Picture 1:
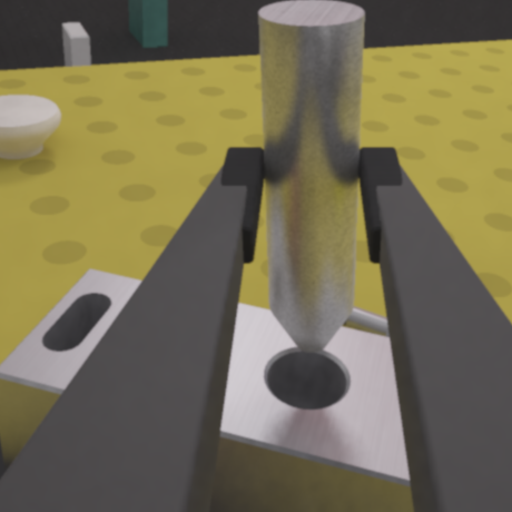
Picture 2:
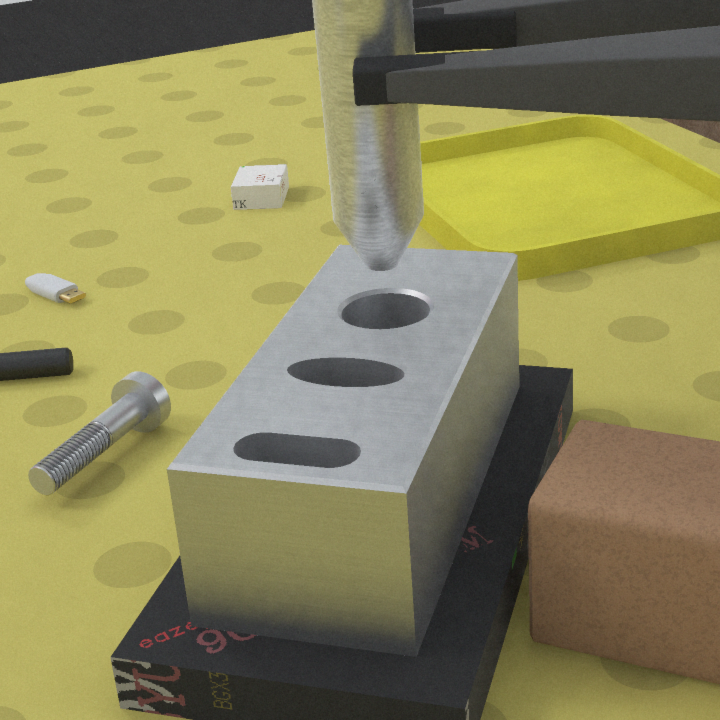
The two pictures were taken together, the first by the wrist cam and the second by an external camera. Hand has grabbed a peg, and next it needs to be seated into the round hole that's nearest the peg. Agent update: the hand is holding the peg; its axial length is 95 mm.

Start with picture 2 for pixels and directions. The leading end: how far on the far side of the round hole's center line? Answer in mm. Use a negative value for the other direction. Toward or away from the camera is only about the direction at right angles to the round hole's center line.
0.0
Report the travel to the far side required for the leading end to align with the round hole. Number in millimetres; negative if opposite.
0.0
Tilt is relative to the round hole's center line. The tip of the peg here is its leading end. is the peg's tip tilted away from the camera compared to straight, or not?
yes
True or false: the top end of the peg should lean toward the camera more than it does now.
False
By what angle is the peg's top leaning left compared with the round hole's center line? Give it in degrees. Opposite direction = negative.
0
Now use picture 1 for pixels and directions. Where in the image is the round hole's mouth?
(307, 376)
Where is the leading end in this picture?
(311, 341)
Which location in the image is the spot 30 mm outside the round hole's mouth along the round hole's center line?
(317, 294)
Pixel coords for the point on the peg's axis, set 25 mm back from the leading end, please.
(311, 269)
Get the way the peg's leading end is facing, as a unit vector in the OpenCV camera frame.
[0.00, 0.89, 0.46]
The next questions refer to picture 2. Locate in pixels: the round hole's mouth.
(385, 307)
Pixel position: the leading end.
(382, 262)
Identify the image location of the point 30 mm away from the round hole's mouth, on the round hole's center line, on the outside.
(378, 202)
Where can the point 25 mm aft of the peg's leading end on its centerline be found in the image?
(375, 175)
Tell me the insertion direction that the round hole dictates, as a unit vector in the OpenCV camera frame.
[0.07, 0.89, 0.46]
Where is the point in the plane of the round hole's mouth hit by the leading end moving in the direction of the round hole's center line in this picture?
(385, 307)
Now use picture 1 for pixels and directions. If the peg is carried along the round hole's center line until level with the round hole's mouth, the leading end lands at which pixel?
(307, 376)
